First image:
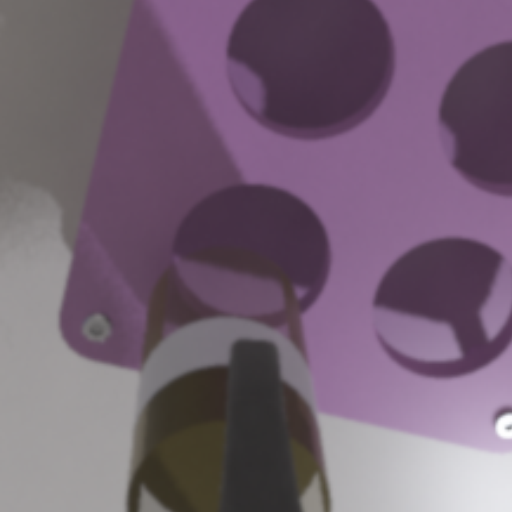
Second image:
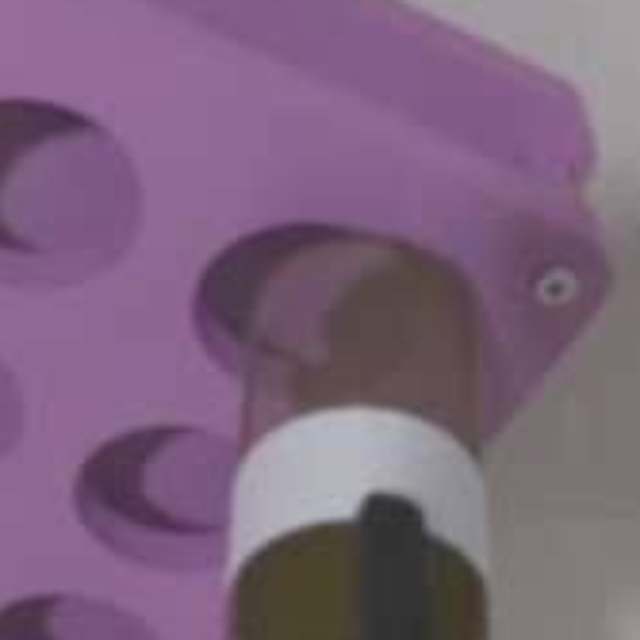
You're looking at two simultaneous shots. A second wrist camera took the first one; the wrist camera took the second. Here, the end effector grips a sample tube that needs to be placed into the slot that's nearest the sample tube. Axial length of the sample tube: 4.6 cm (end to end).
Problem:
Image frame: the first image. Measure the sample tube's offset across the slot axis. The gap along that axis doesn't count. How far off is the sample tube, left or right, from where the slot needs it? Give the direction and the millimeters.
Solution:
4 mm left
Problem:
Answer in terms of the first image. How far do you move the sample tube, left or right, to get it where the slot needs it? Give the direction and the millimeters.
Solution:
4 mm right
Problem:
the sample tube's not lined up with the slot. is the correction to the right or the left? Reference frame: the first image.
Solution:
to the right
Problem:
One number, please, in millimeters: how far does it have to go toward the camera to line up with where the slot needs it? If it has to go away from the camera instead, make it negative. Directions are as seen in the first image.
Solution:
+5 mm
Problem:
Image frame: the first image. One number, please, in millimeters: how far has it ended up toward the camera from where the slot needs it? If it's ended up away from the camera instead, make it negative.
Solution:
-5 mm
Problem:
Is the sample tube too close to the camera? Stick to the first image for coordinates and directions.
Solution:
No.
